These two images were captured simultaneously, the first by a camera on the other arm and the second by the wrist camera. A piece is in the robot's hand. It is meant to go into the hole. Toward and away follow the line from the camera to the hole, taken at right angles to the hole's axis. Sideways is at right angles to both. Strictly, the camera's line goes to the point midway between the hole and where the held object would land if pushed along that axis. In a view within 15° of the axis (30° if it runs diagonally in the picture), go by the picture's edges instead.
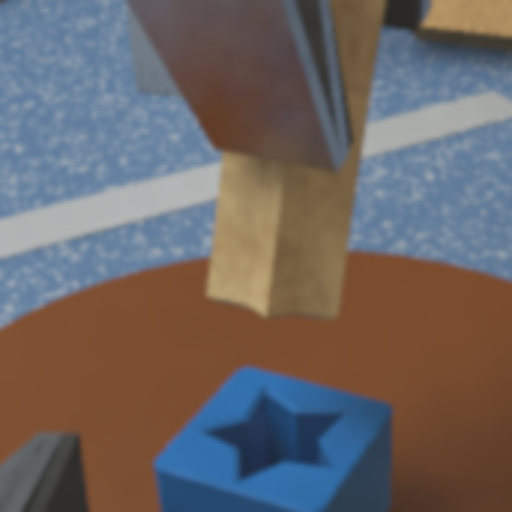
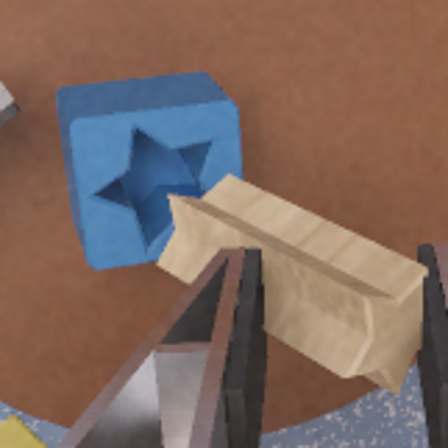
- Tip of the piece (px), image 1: (274, 306)
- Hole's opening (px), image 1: (276, 433)
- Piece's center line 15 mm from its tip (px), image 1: (288, 195)
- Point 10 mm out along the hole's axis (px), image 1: (273, 377)
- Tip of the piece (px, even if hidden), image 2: (201, 228)
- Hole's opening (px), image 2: (162, 187)
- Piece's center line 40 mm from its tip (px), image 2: (373, 321)
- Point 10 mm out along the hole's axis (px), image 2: (175, 208)
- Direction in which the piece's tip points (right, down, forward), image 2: [-0.66, -0.35, 0.67]
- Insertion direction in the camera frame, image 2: [-0.35, -0.43, 0.83]
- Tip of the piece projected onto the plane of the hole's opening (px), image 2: (173, 183)
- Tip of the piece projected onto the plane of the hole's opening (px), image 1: (280, 425)
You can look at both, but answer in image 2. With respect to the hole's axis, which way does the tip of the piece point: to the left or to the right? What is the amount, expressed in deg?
Left, 19 degrees
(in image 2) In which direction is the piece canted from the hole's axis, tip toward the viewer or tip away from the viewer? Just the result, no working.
Toward
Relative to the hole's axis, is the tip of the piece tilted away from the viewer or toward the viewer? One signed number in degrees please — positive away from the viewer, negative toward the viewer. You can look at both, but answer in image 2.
-9
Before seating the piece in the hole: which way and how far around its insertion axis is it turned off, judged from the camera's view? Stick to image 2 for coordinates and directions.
counterclockwise 19°
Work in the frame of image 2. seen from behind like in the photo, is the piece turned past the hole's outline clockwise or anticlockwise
anticlockwise
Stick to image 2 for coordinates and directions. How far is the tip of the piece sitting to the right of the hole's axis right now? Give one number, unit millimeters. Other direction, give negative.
2
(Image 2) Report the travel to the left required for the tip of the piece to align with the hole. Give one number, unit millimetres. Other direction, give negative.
2
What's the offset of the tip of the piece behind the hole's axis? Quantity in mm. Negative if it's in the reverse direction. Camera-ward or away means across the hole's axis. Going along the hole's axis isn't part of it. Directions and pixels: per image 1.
2
